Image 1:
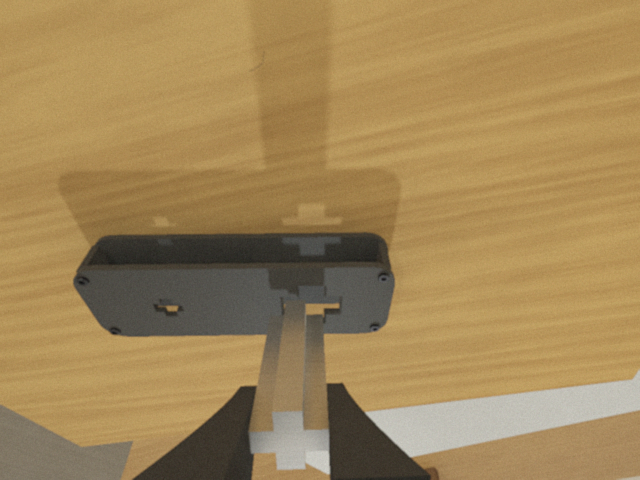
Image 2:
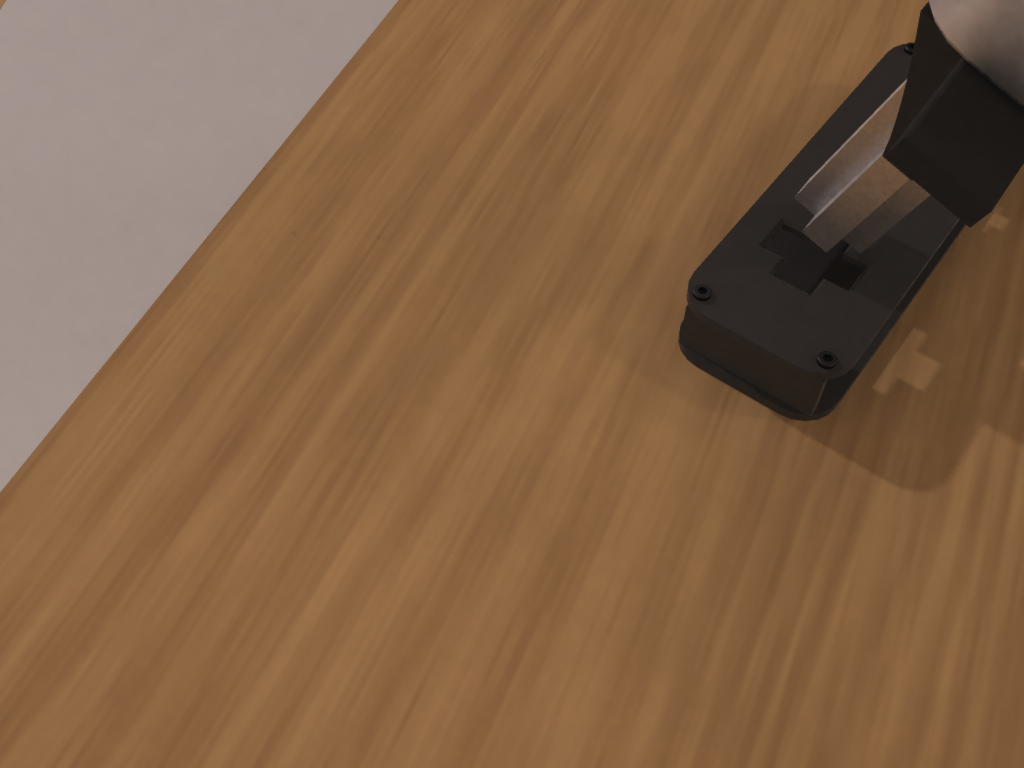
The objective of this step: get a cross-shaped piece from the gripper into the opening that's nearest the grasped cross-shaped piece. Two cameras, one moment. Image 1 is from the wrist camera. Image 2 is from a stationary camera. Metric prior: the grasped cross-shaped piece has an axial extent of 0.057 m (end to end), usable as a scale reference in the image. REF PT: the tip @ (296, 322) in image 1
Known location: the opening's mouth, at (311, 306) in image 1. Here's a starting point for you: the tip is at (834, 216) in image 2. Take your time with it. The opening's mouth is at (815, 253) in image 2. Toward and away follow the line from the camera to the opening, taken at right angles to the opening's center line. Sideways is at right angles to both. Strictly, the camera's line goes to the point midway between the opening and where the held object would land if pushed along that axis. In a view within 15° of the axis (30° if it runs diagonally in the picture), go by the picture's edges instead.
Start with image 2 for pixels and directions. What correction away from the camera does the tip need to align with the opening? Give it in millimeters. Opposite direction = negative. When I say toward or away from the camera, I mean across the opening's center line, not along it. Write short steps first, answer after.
Image 2: tip at (834, 216), opening at (815, 253)
Image 1: tip at (296, 322), opening at (311, 306)
Let g be the gap along the axis, d the offset away from image 2's camera, and s the offset to the right in image 2
s ≈ 1.4 mm
In image 2 it looks 10.3 mm out along the axis: 0.7 g + 0.72 d = 10.3
In image 1 it looks -6.1 mm across the axis (right is positive): -0.96 d - 0.27 s = -6.1
Solving: g = 8.6 mm, d = 6.0 mm
Answer: -6.0
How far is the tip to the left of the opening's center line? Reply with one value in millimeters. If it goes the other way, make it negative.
-1.4
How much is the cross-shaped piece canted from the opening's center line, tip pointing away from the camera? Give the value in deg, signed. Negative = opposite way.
6
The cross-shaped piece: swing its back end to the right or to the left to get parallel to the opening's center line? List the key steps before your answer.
Tip at (834, 216)
20 mm back along its center line: (879, 173)
If it were straight, that would be at (854, 157)
The difference has a component of 29.6 px to the right
At about 4.35 px/mm, that's 29.6 / 4.35 = 6.8 mm
Its back end leans asin(6.8 / 20) = 20° that way, so its tip points to the left
Answer: left
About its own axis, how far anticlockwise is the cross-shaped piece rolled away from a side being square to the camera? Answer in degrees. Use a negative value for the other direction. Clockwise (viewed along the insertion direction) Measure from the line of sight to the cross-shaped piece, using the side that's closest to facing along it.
7
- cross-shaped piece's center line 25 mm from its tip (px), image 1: (294, 363)
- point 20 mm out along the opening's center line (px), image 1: (311, 346)
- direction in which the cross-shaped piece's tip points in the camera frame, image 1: [-0.02, -0.37, 0.93]
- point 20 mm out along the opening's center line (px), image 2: (834, 198)
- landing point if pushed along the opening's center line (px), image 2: (826, 239)
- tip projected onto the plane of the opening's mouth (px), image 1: (297, 306)
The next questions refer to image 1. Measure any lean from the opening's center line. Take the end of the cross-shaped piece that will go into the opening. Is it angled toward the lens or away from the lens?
Away from the lens
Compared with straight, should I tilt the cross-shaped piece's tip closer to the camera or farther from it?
Closer to the camera.
